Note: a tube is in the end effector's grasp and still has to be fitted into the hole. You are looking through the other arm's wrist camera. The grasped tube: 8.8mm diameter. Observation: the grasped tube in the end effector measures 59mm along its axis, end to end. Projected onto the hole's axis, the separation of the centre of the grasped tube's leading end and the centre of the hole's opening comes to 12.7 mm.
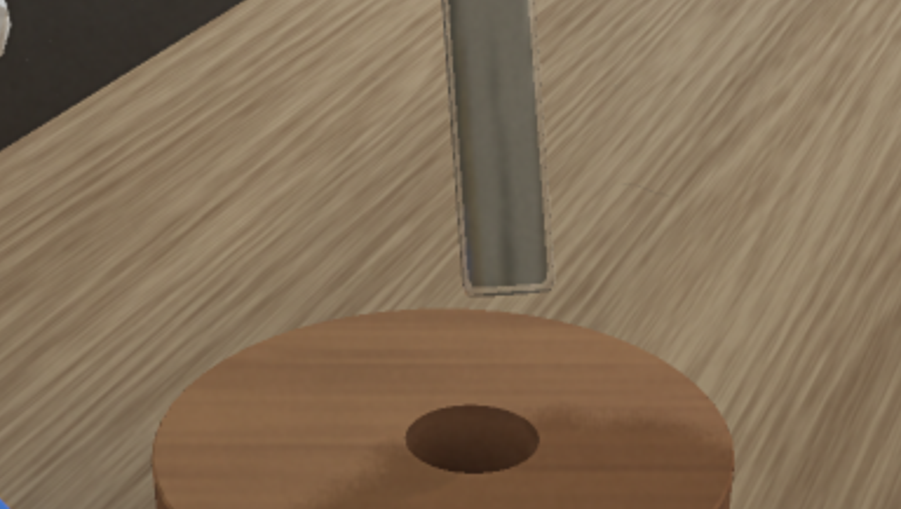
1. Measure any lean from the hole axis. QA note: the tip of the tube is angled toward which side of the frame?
Right

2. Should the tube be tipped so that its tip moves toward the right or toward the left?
Its tip should move toward the left.

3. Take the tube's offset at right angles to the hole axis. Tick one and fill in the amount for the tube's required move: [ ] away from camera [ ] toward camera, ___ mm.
Toward camera, 5 mm

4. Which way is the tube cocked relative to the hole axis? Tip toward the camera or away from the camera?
toward

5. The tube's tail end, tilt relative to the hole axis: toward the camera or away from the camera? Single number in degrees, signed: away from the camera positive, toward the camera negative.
20
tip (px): [509, 293]
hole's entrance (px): [472, 437]
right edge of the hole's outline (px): [539, 438]
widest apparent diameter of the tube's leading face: 84 px
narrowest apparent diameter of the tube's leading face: 4 px
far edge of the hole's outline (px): [473, 405]
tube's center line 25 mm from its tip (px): [490, 27]
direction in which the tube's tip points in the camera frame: [0.07, 1.00, 0.00]
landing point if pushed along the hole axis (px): [506, 413]
